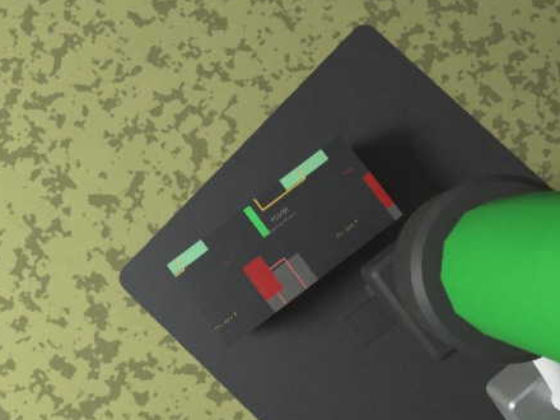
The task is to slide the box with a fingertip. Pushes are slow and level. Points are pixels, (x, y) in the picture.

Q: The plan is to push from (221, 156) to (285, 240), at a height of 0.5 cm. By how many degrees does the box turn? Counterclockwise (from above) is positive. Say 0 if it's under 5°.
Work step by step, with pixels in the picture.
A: In the picture, it goes mostly down.
The center of mass is at (286, 241).
The push's line passes through the center of mass.
Pushing down, through the center of mass, slides it with almost no turn.
Answer: 0
